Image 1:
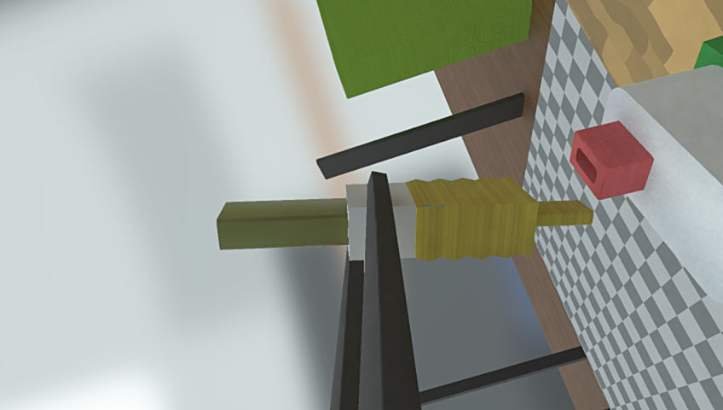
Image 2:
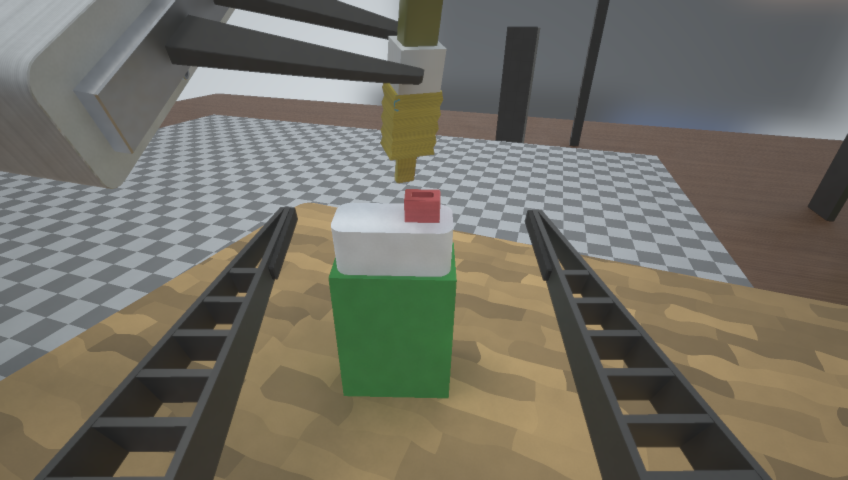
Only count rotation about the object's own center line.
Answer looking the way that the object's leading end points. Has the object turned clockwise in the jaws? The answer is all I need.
No
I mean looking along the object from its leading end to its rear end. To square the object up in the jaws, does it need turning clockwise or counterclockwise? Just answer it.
Counterclockwise
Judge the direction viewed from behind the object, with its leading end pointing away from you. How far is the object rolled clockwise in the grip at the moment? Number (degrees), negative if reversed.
-25
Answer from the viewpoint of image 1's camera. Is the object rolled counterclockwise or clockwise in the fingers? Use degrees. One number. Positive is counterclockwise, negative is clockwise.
+25
